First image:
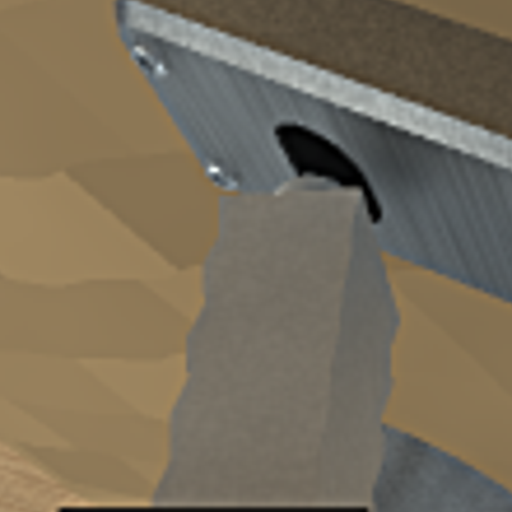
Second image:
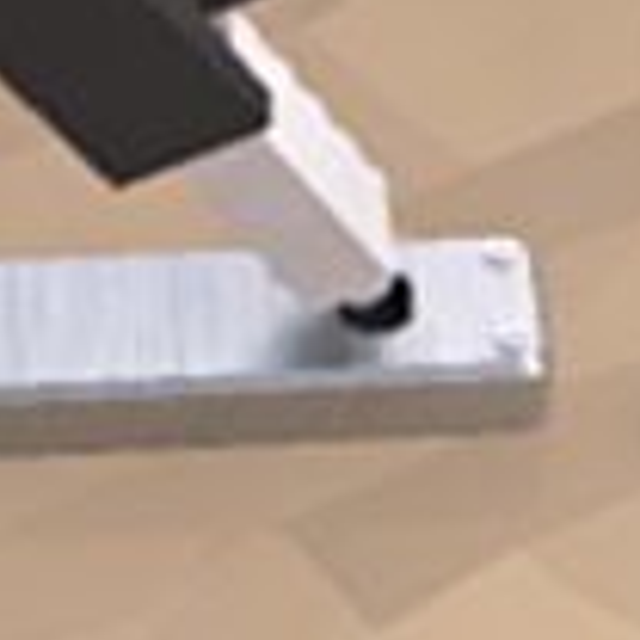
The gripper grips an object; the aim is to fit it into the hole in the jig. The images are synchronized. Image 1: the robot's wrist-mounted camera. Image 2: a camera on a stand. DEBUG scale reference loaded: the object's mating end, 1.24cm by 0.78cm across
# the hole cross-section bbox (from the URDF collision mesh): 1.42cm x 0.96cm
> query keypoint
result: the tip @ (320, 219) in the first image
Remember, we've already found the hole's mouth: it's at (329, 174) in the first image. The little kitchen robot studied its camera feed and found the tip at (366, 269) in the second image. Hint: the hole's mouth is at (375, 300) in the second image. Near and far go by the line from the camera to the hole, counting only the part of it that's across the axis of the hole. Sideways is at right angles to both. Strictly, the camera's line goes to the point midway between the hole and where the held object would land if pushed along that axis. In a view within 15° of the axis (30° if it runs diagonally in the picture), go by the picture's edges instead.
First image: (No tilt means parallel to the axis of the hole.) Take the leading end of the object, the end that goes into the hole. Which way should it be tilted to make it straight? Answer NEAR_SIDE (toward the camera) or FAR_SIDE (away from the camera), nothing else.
NEAR_SIDE

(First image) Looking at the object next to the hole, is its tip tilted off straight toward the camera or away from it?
Its tip is tilted off away from the camera.

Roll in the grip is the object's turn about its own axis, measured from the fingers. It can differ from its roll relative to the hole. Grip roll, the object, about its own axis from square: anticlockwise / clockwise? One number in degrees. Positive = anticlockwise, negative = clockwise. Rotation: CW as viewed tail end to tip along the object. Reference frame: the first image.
4

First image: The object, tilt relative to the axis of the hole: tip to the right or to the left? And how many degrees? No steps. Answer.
left, 18°

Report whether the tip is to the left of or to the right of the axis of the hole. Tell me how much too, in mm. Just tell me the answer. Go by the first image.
right, 1.8 mm

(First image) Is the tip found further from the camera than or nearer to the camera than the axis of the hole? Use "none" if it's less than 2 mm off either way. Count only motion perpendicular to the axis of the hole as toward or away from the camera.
none
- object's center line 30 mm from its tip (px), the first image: (279, 463)
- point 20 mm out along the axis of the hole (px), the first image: (215, 333)
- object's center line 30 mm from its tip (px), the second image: (251, 141)
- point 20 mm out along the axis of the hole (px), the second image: (374, 180)
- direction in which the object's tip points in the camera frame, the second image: [0.50, 0.53, 0.68]
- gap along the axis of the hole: 4.2 mm
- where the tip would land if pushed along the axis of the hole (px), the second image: (366, 294)
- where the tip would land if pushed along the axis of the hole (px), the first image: (343, 187)

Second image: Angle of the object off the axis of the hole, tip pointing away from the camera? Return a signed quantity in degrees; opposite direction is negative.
13

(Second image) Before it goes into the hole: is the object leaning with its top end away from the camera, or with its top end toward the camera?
toward
